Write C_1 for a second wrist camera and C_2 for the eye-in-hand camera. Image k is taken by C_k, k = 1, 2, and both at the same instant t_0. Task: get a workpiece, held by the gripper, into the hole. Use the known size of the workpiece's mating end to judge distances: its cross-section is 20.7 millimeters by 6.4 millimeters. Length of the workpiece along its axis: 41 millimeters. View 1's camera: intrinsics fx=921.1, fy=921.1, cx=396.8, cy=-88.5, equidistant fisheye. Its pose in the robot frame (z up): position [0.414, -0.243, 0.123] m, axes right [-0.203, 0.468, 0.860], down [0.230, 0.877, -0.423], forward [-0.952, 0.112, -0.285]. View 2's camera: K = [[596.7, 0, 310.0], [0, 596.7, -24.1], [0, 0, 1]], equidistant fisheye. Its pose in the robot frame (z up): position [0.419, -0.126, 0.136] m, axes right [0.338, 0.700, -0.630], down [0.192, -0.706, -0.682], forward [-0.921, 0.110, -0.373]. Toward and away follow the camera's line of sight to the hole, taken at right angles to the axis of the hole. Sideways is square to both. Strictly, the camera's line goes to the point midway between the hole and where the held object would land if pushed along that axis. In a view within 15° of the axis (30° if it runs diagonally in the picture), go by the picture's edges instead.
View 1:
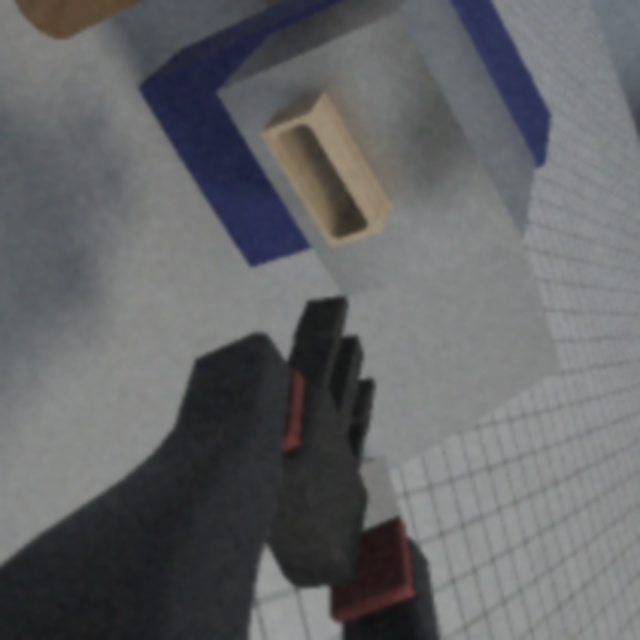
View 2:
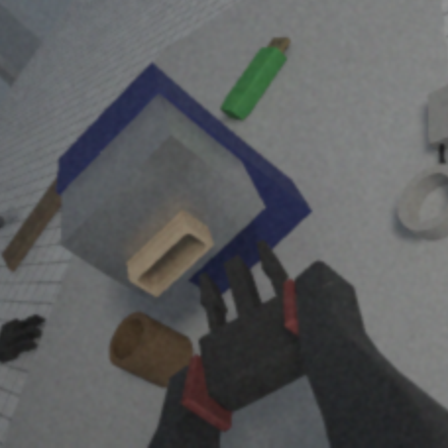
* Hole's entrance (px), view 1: (320, 183)
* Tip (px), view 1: (342, 345)
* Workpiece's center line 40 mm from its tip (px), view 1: (294, 529)
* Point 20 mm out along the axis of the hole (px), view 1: (284, 247)
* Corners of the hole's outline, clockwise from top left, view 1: (269, 136), (307, 121), (371, 228), (333, 241)
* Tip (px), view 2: (237, 266)
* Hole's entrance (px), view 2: (171, 263)
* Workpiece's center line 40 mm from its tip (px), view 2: (271, 376)
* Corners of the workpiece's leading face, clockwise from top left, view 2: (198, 275), (263, 238), (276, 256), (212, 292)
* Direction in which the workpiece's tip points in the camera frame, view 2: [-0.26, -0.11, 0.96]
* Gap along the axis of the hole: 20.8 mm
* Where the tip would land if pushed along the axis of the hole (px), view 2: (219, 220)
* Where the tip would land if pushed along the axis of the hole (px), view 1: (372, 271)

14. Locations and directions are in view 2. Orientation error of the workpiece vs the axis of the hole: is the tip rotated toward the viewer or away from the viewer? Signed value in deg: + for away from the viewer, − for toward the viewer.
+5.9

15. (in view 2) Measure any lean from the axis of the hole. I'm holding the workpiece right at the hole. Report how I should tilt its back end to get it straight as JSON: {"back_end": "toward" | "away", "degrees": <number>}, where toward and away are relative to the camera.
{"back_end": "away", "degrees": 5.9}

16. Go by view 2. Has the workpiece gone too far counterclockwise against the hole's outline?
No

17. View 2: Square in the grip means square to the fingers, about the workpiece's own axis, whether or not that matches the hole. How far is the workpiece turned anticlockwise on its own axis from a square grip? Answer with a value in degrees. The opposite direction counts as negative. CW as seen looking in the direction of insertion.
-15.0

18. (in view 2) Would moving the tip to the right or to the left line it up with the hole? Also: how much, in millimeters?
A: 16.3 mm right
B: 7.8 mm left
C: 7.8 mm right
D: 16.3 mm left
D

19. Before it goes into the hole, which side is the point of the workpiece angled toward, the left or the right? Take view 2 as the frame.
It's angled toward the right.

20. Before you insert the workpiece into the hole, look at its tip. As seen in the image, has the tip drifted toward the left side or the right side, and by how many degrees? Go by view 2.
The right side, 3.9 degrees

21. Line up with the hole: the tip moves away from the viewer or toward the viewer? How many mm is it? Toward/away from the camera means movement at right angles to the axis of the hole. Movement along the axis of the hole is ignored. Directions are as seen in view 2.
Away, 10.1 mm

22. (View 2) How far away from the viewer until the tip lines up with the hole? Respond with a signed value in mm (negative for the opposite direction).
+10.1
